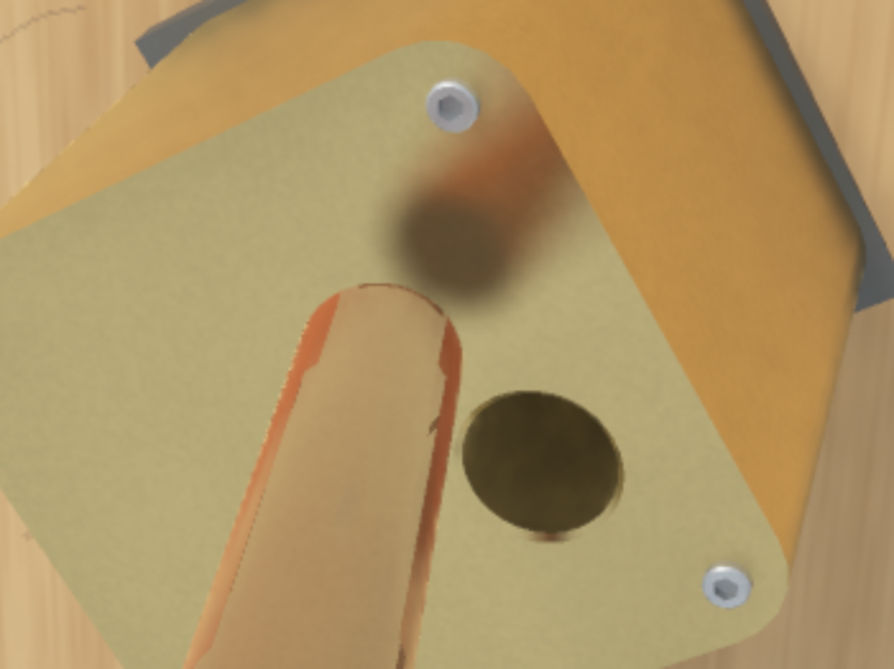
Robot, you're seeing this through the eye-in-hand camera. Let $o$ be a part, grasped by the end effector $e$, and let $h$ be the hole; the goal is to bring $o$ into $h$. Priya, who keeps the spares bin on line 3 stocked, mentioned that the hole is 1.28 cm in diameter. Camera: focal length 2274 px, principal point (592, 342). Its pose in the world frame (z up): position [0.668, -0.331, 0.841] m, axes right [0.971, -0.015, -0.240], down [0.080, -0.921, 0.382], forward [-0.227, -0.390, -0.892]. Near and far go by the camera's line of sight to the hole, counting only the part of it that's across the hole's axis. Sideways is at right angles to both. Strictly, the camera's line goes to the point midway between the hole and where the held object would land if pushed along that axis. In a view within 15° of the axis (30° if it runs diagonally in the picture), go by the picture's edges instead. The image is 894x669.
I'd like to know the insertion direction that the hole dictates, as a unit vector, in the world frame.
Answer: [-0.03, 0.07, -1.00]
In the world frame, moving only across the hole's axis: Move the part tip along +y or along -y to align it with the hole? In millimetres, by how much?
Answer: 14 mm -y
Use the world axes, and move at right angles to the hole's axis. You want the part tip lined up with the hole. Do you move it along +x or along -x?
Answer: +x
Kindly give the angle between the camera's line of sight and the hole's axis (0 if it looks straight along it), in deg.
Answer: 33
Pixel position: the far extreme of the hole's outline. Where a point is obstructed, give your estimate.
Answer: (505, 525)
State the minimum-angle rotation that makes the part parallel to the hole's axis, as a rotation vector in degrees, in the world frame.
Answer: [6, -12, -1]
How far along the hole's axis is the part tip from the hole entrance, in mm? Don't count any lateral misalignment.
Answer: 9 mm
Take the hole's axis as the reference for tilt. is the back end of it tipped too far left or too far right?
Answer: right
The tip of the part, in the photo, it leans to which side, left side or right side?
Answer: left
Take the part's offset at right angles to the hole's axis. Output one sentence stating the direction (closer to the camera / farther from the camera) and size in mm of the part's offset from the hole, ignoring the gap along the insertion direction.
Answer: The part is 8 mm closer to the camera.
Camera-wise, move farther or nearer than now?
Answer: Farther
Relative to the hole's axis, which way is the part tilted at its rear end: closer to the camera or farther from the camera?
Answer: closer
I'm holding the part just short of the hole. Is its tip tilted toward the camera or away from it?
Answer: Away from the camera.
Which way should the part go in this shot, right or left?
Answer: It should go right.
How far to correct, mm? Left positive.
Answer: -15 mm
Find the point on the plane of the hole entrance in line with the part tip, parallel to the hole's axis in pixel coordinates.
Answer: (415, 303)
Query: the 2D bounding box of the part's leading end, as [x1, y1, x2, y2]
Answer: [308, 286, 455, 424]
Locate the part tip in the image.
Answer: (381, 355)
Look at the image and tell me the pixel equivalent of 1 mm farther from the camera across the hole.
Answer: 10.6
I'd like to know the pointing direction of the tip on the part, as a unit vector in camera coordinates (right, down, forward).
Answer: [0.01, -0.36, 0.93]
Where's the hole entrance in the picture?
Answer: (538, 467)
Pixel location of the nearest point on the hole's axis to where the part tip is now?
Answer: (511, 526)
